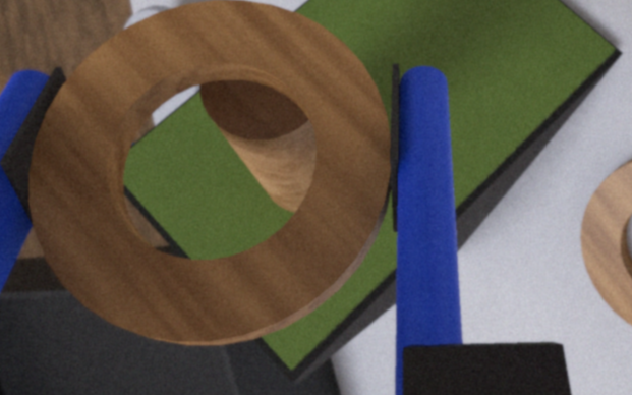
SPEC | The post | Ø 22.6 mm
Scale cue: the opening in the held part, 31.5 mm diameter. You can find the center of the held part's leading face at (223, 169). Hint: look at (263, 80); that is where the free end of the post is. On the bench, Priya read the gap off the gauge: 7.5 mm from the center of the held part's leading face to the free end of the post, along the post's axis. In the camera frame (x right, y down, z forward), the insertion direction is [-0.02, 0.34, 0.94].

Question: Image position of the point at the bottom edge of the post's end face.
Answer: (258, 140)
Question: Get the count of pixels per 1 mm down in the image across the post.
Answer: 5.2
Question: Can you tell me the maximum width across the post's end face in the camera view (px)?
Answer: 129
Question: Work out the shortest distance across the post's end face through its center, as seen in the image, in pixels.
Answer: 114
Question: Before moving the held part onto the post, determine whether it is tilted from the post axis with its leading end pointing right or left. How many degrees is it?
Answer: 0 degrees
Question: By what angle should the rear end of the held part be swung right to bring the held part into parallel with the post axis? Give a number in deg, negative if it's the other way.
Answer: 0
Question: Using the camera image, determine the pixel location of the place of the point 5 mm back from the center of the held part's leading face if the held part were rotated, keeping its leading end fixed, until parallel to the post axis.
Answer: (215, 160)
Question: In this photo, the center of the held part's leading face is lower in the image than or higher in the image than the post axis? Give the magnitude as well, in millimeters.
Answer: 18.7 mm lower
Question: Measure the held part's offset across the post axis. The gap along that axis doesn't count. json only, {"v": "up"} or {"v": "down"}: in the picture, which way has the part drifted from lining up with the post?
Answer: {"v": "down"}
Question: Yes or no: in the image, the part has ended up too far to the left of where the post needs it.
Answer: Yes
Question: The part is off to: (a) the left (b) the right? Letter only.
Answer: a
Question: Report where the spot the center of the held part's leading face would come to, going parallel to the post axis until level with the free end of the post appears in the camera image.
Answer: (234, 181)
